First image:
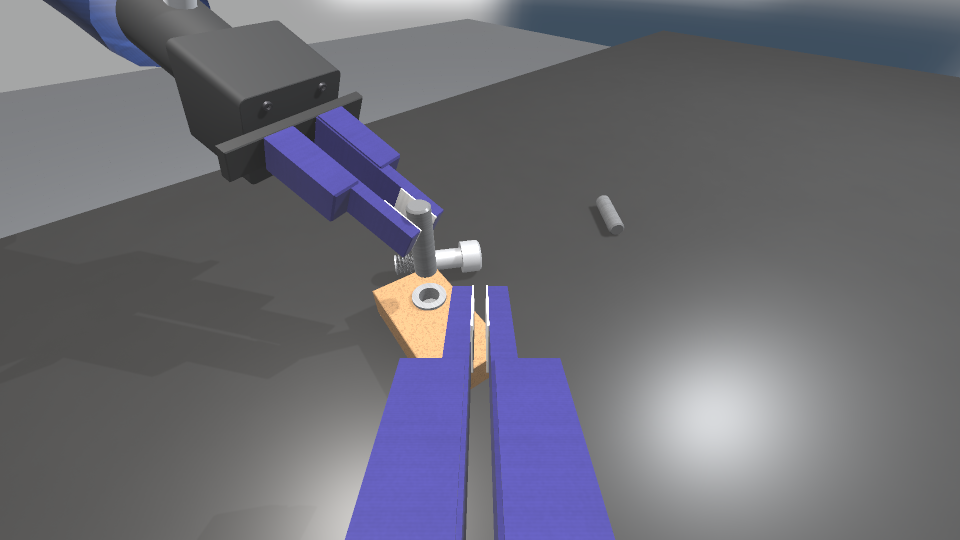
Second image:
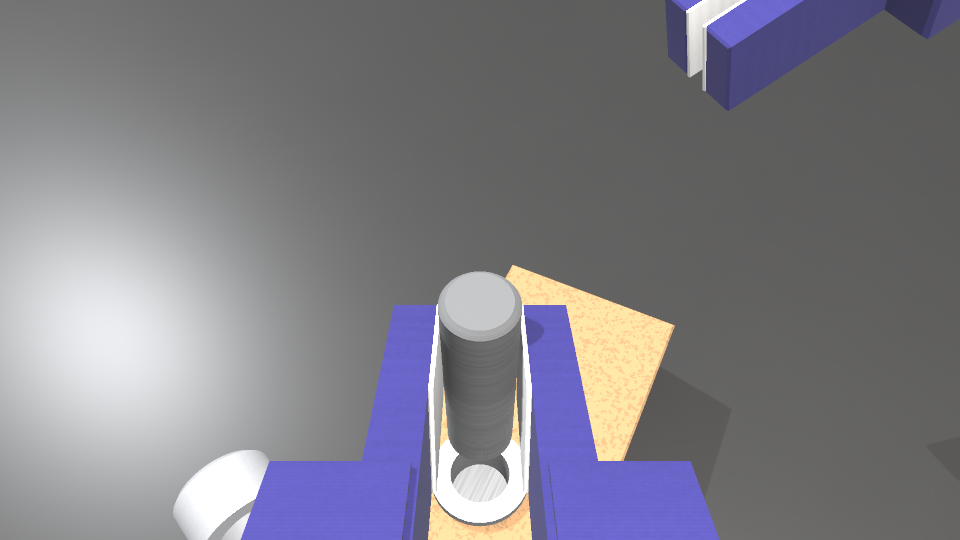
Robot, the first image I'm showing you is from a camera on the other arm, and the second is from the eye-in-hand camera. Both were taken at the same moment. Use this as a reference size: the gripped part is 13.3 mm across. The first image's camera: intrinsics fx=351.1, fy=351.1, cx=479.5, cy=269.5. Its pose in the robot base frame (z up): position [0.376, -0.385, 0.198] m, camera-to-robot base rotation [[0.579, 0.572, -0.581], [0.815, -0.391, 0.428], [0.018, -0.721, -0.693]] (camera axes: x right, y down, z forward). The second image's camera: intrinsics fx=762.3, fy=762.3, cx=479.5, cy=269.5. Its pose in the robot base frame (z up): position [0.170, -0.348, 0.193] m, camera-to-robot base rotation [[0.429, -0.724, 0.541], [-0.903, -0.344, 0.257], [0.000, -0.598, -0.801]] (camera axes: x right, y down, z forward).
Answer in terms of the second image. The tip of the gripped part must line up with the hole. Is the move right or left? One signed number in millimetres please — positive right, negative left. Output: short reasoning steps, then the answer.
Lower end at [479, 432], hole at [479, 473]
Gap along the axis ≈ 21.9 mm
Pushed straight in, it lands at [480, 473]
Its miss has a component of 0.0 px right
Scale that way ≈ 4.35 px/mm
Offset = 0.0 / 4.35 = 0.0 mm
Final answer: 0.0

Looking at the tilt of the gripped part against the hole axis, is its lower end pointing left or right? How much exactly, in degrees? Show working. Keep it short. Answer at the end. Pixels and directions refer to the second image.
Lower end at [479, 432]
30 mm back along its center line: [479, 359]
If it were straight, that would be at [479, 359]
The difference has a component of 0.0 px right
At about 5.7 px/mm, that's 0.0 / 5.7 = 0.0 mm
Its top leans asin(0.0 / 30) = 0° that way
Final answer: 0 deg
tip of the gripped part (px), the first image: [426, 271]
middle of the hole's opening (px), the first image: [429, 295]
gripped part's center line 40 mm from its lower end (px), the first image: [419, 218]
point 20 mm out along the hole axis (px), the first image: [426, 273]
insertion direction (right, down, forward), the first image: [-0.02, 0.72, 0.69]
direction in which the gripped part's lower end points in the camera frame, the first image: [-0.02, 0.72, 0.69]
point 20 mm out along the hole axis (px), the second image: [479, 436]
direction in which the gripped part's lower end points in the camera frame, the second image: [0.00, 0.60, 0.80]
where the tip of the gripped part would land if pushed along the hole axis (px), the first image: [429, 295]
